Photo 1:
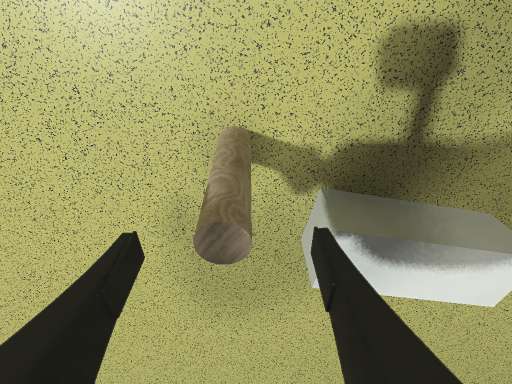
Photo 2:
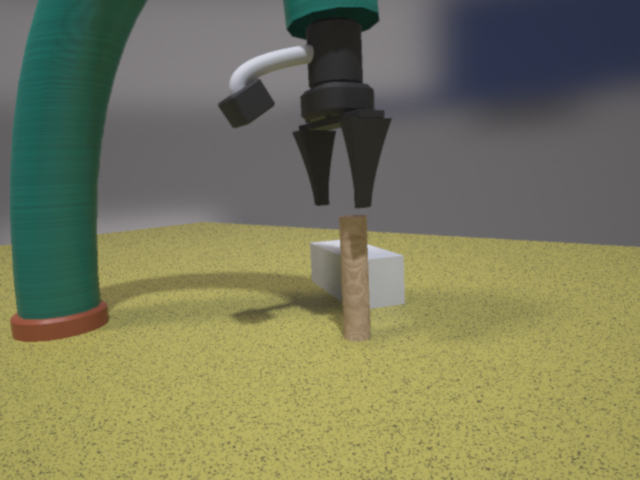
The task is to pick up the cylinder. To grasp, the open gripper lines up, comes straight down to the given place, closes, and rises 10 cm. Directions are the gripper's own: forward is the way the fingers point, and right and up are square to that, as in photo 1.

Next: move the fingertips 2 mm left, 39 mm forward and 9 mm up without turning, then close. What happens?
A finger catches its edge, and pushes it aside.

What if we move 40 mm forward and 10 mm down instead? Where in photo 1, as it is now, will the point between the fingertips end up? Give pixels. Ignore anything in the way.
(234, 200)

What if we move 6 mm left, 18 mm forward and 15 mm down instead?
(218, 239)

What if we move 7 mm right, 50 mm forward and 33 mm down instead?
(249, 224)

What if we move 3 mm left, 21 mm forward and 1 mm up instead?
(222, 205)

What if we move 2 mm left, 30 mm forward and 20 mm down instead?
(230, 229)

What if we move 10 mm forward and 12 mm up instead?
(226, 198)

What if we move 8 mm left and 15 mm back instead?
(196, 277)

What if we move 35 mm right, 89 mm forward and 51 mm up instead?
(296, 55)
